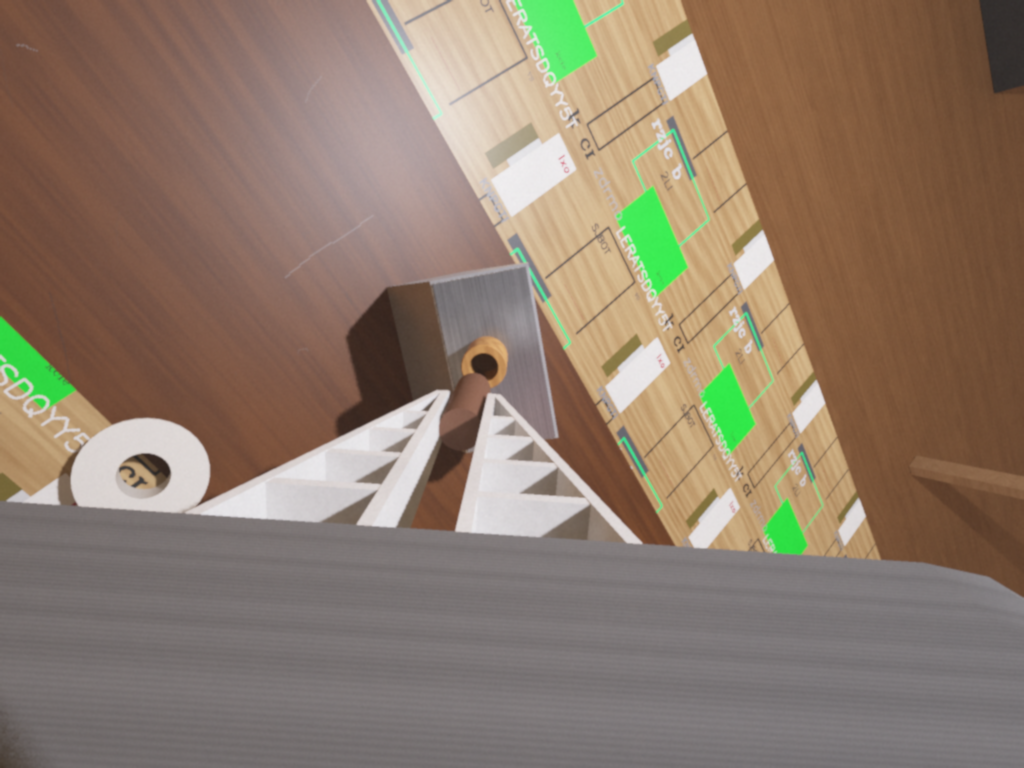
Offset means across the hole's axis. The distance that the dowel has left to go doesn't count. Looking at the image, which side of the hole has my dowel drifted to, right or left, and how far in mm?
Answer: Left, 1.4 mm

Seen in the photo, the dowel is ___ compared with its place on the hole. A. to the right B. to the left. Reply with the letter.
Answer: B
